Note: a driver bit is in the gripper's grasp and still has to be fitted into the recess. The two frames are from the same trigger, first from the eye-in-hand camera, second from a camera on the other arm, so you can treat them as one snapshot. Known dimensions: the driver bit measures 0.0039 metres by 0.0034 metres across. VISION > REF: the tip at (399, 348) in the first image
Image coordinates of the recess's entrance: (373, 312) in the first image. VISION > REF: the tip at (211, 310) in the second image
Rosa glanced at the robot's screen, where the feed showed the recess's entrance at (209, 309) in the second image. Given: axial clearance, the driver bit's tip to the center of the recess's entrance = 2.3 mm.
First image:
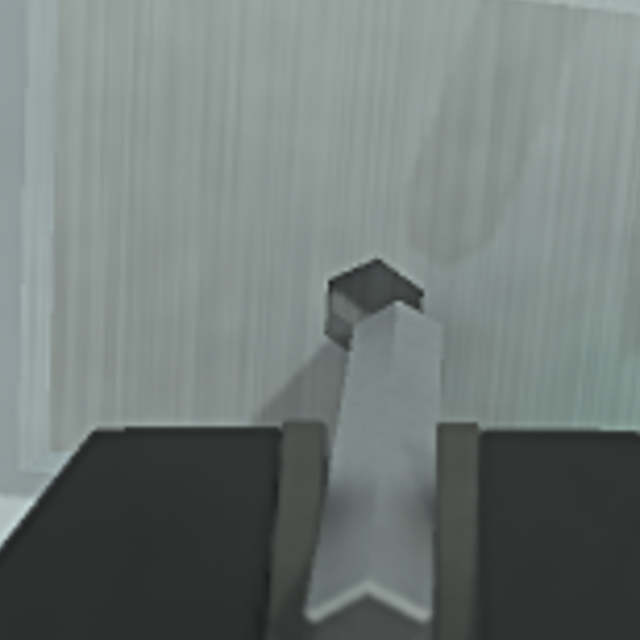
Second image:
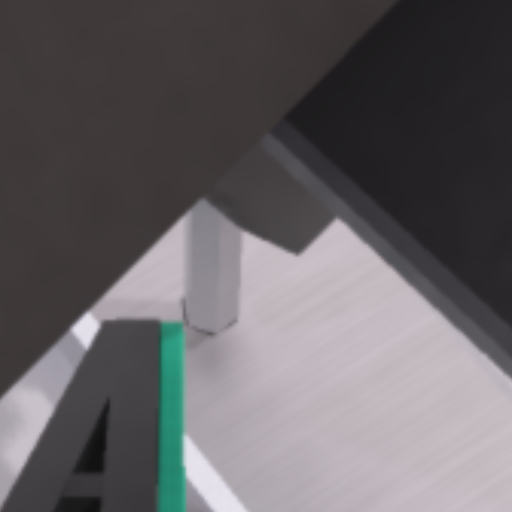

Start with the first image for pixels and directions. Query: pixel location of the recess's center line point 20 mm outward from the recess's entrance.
(350, 449)
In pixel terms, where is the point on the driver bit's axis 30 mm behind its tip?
(372, 620)
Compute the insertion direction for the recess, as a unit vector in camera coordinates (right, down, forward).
[-0.08, -0.40, 0.91]
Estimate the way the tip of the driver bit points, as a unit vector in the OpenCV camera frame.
[-0.08, -0.42, 0.90]
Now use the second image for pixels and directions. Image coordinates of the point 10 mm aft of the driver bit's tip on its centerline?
(212, 234)
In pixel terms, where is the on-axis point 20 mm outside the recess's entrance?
(217, 147)
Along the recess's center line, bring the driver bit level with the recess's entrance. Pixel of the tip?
(210, 327)
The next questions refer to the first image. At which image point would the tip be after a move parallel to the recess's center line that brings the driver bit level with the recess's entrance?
(401, 335)
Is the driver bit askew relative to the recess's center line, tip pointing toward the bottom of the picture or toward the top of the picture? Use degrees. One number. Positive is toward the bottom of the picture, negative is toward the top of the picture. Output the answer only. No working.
-1
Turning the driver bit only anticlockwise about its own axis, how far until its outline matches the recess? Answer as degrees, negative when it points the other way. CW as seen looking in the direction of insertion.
-6
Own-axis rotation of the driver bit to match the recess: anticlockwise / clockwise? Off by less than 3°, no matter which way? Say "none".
Clockwise
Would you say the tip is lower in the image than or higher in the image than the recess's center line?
Lower
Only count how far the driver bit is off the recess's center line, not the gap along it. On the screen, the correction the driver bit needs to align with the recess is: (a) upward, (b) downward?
(a) upward
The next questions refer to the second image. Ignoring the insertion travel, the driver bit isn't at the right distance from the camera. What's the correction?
Move it farther from the camera.
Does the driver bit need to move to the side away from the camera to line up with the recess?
Yes
